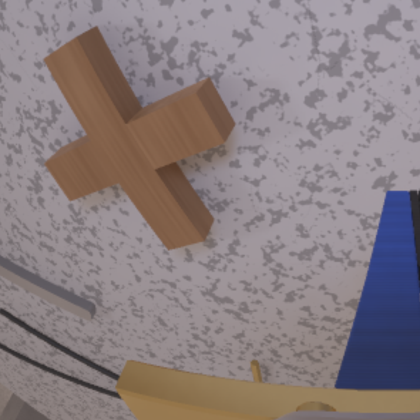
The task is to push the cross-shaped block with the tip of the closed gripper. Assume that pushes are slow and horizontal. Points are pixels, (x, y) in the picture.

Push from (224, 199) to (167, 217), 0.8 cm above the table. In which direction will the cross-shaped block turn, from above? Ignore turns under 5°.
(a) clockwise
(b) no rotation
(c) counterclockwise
a
